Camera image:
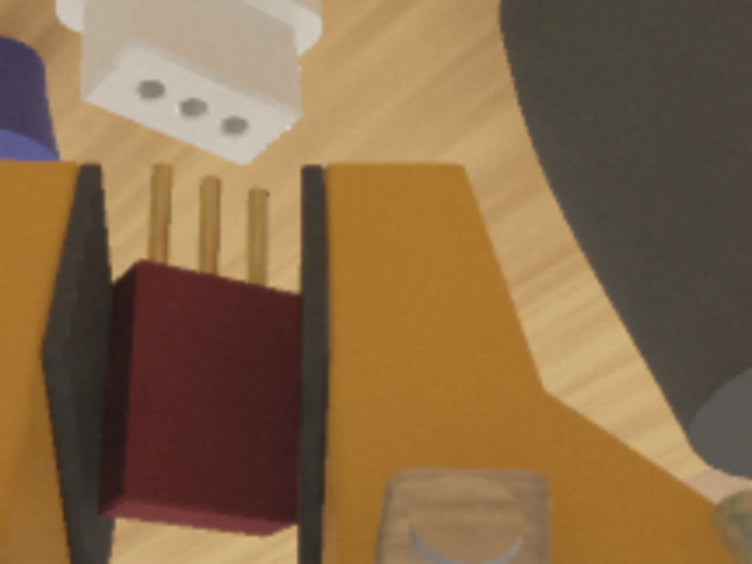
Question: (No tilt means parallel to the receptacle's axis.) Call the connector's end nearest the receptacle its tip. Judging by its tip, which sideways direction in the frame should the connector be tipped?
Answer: Left

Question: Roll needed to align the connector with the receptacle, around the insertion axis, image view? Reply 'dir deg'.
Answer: cw 9

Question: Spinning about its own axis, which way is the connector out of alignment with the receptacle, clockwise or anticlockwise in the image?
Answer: It's out anticlockwise.

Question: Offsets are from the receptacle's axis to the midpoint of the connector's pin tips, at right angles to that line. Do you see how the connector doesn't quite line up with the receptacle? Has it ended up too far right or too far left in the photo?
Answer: It's ended up too far right.

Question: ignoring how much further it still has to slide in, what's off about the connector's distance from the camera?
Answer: it's too close

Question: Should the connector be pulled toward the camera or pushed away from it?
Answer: pushed

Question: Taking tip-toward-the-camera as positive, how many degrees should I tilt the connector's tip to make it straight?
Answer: -9 degrees

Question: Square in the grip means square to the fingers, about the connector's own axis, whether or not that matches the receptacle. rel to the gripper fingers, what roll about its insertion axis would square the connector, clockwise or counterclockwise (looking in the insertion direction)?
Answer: counterclockwise
